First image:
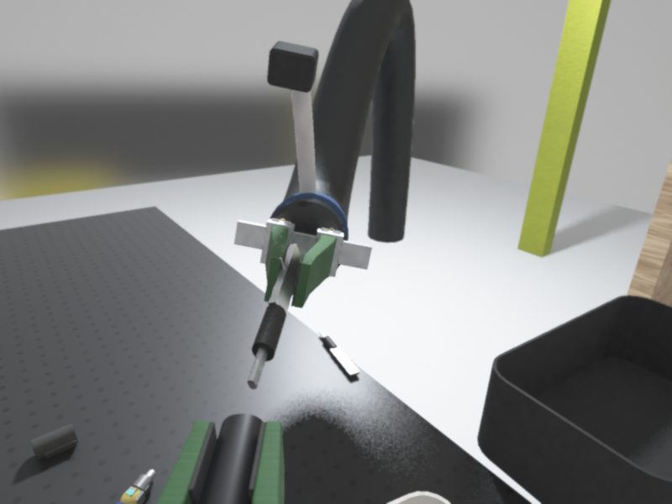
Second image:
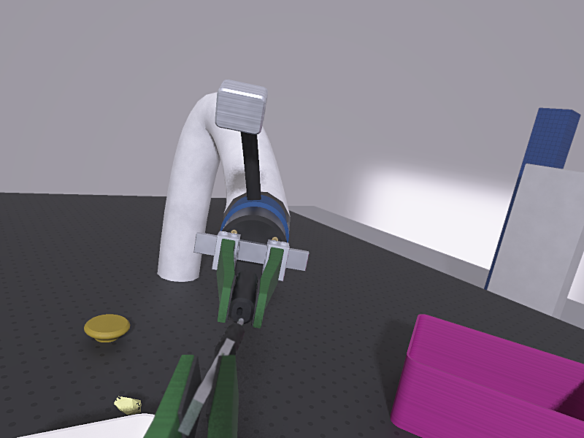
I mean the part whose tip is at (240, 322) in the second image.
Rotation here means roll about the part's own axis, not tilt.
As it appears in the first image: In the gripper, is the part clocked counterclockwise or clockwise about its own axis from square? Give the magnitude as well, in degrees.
25° counterclockwise
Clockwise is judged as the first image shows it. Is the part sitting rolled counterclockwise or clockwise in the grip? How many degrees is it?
25° counterclockwise
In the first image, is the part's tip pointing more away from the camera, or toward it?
Toward
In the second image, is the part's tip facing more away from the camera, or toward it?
Away
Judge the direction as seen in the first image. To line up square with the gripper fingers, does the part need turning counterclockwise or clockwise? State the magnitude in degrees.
25° clockwise
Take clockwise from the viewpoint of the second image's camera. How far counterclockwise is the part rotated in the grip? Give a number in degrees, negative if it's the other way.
-25
